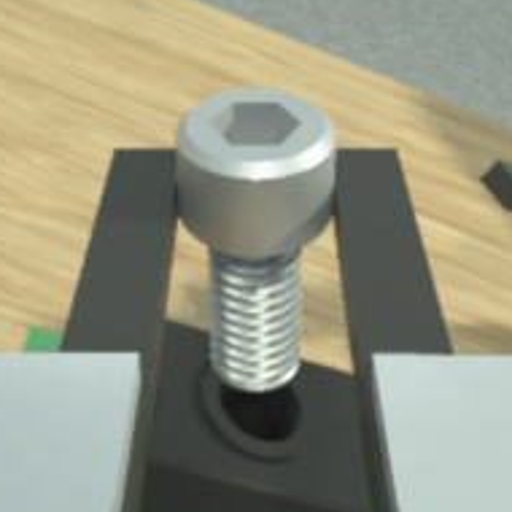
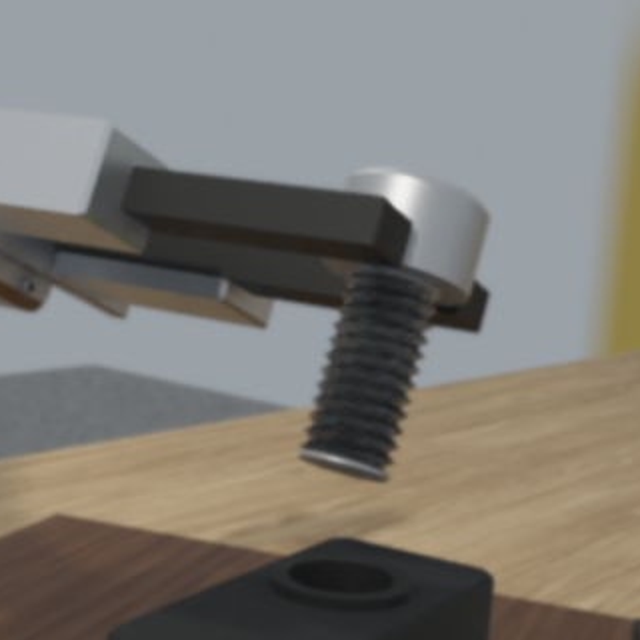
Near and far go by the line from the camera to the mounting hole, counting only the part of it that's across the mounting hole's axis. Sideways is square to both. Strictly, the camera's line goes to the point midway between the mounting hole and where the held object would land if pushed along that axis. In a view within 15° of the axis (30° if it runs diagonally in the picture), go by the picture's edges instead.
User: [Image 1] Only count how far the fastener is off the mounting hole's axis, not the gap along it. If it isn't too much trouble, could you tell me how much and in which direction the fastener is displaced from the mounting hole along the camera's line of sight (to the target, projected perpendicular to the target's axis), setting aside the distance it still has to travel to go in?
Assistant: 8.9 mm toward the camera

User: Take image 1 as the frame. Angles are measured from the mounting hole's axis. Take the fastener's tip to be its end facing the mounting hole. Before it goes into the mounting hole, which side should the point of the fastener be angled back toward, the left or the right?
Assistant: It should be angled back toward the left.

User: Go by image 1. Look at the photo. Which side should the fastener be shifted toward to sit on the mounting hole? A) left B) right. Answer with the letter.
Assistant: B

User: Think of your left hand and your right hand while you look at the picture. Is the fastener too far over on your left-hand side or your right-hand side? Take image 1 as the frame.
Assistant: It's too far over on the left-hand side.
